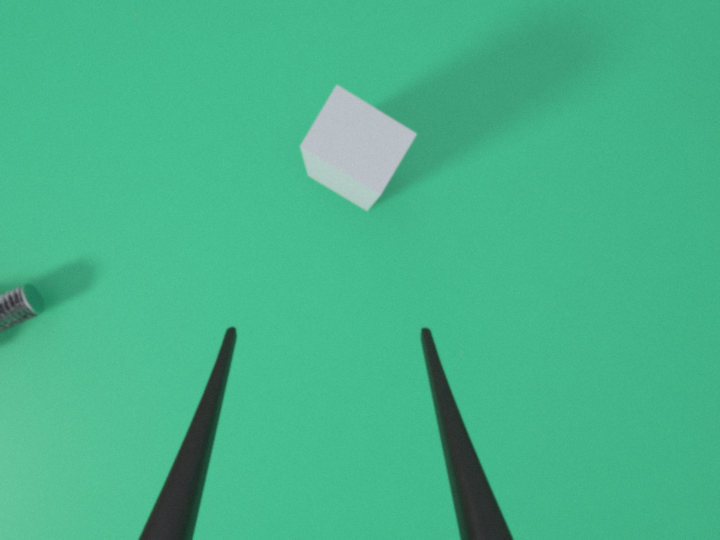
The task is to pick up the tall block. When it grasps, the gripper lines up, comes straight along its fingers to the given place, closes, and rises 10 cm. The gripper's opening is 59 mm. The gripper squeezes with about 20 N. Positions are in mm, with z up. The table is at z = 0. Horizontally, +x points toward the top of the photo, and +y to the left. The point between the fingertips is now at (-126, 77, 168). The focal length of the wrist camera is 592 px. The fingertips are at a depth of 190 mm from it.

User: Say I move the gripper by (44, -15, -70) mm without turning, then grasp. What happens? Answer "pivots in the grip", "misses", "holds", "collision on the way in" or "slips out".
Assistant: misses

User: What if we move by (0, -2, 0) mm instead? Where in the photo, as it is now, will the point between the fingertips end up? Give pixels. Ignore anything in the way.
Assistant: (336, 332)

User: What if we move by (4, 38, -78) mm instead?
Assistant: (245, 302)

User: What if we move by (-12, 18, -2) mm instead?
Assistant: (274, 369)

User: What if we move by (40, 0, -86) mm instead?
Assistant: (329, 222)

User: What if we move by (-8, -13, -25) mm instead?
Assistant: (364, 345)

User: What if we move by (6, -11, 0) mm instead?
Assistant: (364, 312)

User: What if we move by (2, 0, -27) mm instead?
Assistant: (329, 317)

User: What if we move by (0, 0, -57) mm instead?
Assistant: (329, 314)
